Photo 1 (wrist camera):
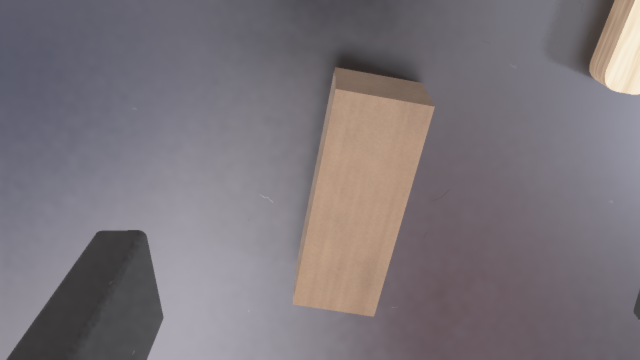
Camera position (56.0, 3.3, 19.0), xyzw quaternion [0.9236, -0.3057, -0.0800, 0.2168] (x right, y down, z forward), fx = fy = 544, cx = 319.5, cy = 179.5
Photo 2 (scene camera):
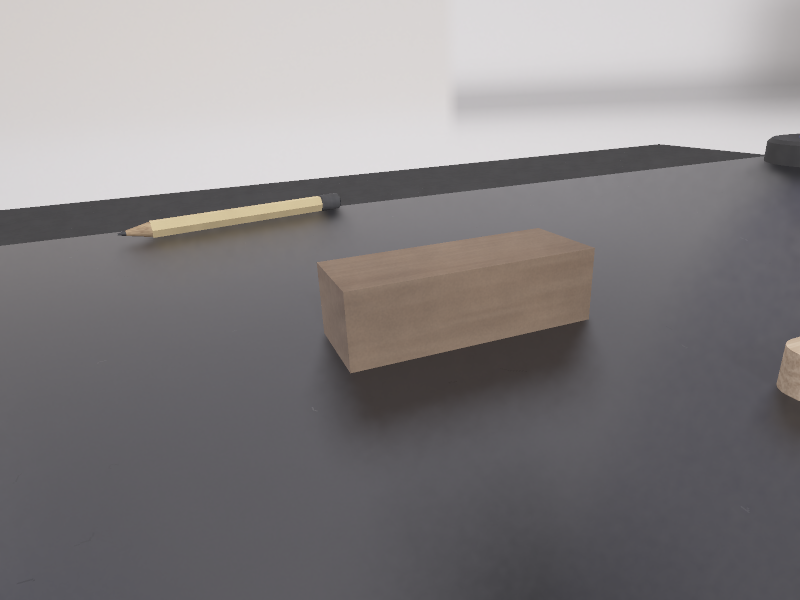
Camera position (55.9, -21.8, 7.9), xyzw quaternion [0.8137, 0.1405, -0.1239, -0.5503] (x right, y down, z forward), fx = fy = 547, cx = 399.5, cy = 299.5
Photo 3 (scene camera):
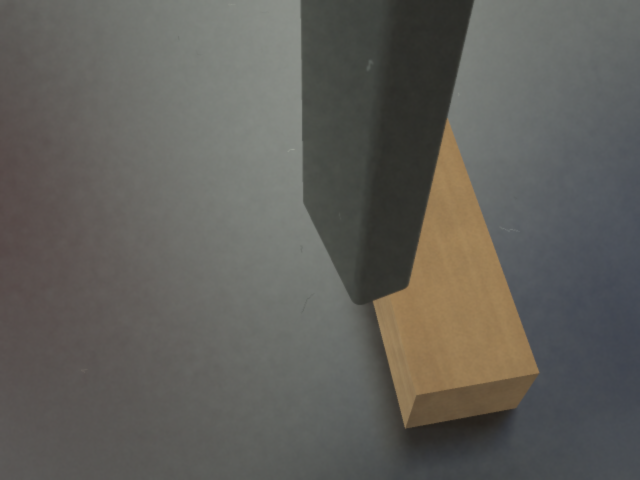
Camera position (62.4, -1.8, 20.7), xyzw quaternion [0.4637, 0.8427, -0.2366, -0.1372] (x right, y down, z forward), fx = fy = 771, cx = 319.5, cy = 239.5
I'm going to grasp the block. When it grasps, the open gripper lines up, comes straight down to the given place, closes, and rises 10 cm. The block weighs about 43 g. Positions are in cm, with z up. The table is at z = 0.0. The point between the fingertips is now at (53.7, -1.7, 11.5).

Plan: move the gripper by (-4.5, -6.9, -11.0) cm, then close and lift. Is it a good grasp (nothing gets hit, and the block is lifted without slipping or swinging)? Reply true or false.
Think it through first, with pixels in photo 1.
Open fingertips: (271, 274) and (466, 271)
Their height above the table: 0.4 cm
Way in: clear.
The fingers overlap it by 2.1 cm from their tips.
Width at the pads: 3.1 cm
Once gripped, the pads press on it head-on.
Weight: about 43 g
Center of mass: (355, 197), 4.0 cm horizontally from the middle of where it's gripped
The pads can hold that.
Answer: true

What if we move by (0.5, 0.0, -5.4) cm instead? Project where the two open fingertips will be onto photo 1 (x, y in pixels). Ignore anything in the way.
(230, 137) and (548, 129)

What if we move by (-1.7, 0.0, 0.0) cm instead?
(91, 317) and (548, 311)
